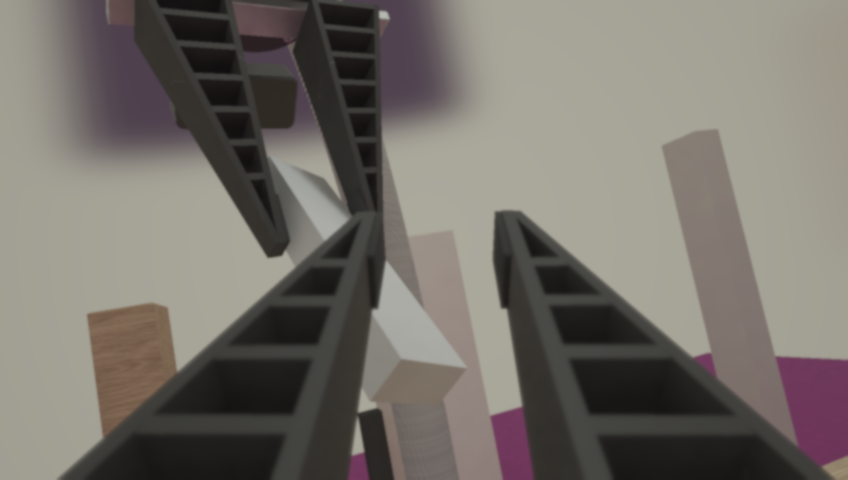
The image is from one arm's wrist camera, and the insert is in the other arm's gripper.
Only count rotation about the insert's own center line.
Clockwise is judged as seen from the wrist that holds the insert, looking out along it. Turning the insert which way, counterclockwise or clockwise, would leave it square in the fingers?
Clockwise

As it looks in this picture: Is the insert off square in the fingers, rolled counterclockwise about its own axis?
No

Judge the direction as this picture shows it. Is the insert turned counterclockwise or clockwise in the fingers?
Clockwise
